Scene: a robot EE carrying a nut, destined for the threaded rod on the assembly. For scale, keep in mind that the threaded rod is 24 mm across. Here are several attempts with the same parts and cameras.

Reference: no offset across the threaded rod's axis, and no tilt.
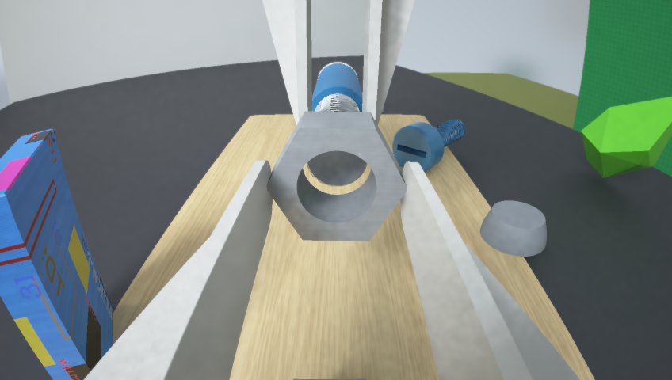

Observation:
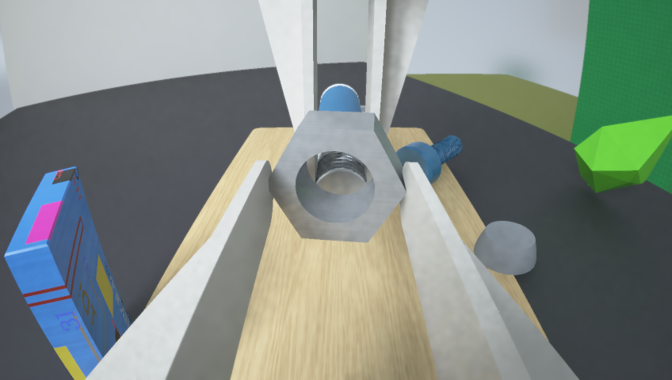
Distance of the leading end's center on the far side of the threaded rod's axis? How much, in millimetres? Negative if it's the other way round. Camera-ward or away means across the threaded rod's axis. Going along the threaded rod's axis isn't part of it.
-18.7
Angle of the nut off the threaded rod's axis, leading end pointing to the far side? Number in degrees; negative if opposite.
-0.3
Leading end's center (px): (340, 163)
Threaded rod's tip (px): (341, 195)
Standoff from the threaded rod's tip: 11.7 mm

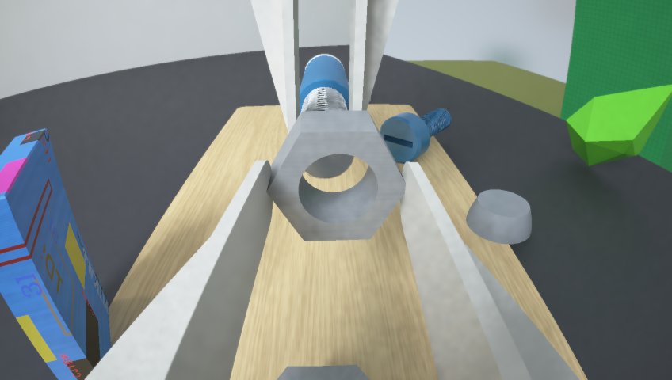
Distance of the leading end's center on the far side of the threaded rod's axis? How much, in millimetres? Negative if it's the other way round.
-0.1
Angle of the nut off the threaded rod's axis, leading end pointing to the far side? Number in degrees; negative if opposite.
-2.1
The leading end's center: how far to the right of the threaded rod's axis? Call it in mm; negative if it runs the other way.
+3.4
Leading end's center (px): (334, 162)
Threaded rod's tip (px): (324, 152)
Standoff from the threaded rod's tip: 9.7 mm

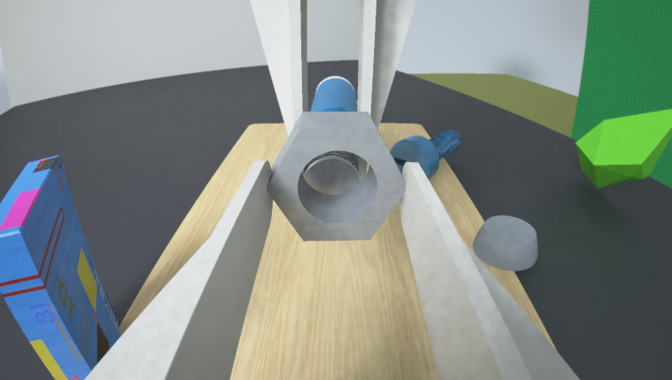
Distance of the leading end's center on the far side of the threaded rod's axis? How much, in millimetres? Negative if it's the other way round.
-11.7
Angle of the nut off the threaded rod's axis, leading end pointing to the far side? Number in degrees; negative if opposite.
+0.3
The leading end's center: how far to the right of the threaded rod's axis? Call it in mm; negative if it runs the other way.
+0.9
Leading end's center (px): (334, 163)
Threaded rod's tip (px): (331, 185)
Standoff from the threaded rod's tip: 6.7 mm

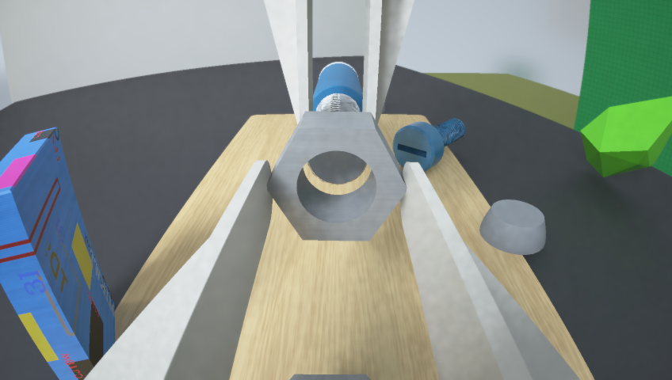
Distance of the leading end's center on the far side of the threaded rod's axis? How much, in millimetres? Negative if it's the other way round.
-0.2
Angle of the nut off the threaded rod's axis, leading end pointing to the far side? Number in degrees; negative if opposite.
+0.1
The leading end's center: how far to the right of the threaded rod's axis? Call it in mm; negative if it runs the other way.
0.0
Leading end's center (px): (337, 163)
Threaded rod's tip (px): (337, 157)
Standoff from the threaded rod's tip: 6.7 mm

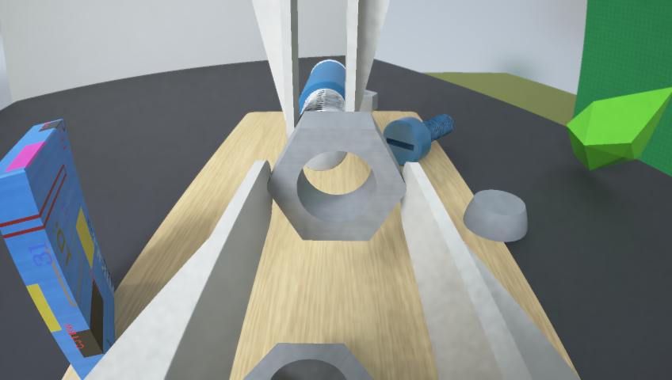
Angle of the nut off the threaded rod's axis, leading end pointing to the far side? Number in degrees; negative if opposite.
0.0
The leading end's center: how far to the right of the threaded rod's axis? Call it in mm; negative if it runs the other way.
+6.8
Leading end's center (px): (336, 163)
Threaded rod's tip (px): (320, 145)
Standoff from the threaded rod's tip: 19.7 mm
